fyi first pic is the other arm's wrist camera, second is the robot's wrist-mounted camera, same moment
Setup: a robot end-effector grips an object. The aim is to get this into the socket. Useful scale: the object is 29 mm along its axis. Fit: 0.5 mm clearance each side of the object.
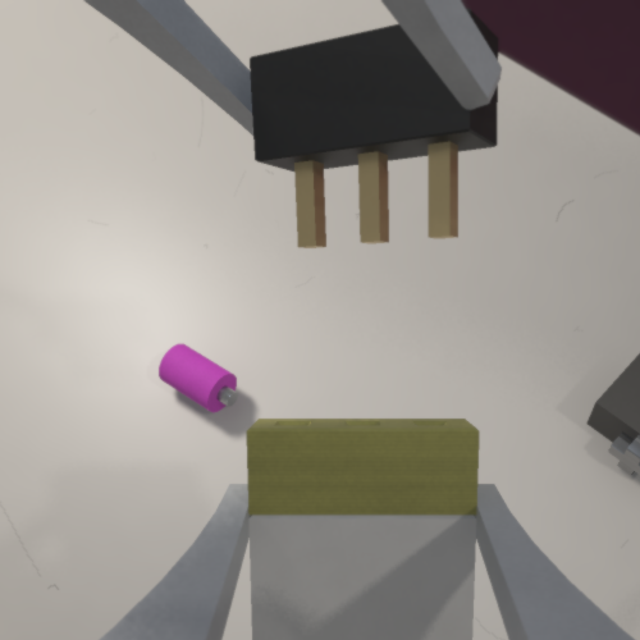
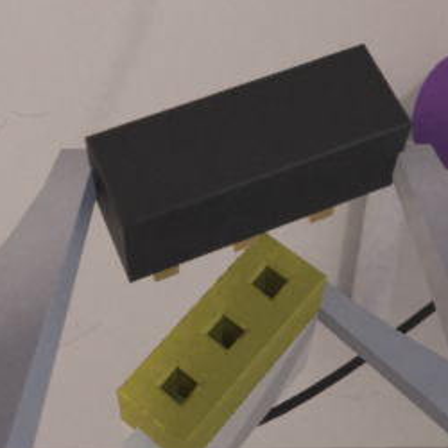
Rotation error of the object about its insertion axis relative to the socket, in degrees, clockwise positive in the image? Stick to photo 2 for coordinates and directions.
+28
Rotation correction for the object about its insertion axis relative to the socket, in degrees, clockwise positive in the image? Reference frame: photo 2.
-28
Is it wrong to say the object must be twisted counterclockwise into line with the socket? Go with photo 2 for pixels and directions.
No
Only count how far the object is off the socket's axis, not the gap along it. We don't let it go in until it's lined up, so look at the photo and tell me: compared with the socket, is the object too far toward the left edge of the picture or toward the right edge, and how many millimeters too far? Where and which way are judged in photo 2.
Toward the right edge, 1.3 mm
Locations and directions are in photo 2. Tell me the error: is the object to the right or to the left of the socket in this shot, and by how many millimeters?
To the right, 1.3 millimeters
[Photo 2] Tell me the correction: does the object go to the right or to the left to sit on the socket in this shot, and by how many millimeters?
To the left, 1.3 millimeters
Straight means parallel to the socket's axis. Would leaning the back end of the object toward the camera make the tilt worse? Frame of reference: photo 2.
Yes
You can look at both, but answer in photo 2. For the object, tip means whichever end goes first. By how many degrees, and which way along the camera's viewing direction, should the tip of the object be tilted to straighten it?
2° toward the camera
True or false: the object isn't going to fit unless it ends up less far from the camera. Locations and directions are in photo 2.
True
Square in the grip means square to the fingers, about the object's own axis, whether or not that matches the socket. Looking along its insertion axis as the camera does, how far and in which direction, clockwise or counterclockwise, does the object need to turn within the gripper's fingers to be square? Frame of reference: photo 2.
It needs to turn 23° clockwise in the fingers.
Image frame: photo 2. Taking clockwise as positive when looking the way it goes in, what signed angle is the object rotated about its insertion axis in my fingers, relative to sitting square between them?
-23°
